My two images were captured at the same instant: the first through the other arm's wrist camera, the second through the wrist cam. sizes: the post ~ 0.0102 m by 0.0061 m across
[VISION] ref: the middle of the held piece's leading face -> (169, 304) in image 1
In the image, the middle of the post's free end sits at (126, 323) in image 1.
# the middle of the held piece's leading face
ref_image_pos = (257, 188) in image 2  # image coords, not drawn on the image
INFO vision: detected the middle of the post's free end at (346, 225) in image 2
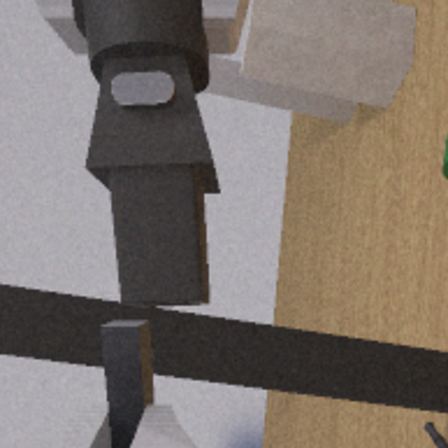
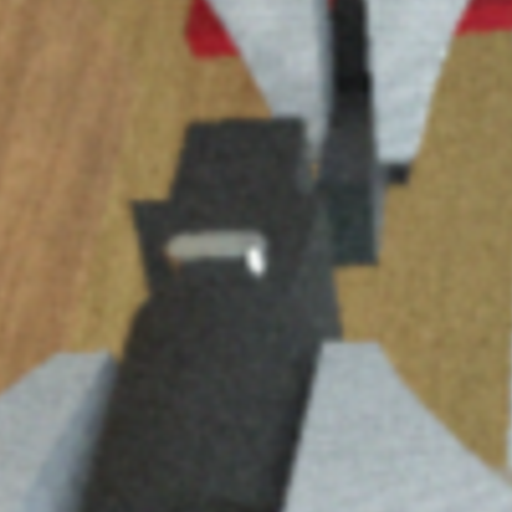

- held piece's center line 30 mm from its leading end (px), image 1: (152, 83)
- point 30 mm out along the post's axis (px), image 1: (110, 116)
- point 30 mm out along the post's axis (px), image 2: (322, 373)
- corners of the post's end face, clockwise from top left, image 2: (312, 182), (370, 180), (378, 266), (323, 268)
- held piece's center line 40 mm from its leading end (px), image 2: (218, 438)
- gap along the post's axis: 3 mm
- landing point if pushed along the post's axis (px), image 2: (261, 175)
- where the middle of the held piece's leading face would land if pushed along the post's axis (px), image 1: (170, 326)

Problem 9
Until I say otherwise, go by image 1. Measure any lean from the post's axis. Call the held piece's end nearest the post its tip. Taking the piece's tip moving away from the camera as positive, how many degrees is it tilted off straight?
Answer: -5°

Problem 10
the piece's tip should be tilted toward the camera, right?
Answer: no

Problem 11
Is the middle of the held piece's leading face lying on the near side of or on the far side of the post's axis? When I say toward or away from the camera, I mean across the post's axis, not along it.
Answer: near side

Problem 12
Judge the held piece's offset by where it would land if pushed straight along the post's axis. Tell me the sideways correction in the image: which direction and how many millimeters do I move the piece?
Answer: Left, 7 mm

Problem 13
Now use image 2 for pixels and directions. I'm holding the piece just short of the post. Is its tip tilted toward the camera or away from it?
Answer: Toward the camera.

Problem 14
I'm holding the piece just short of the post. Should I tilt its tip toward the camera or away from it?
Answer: Away from the camera.

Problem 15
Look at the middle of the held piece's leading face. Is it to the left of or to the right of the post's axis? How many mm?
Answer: left, 10 mm

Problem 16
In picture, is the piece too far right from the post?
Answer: No
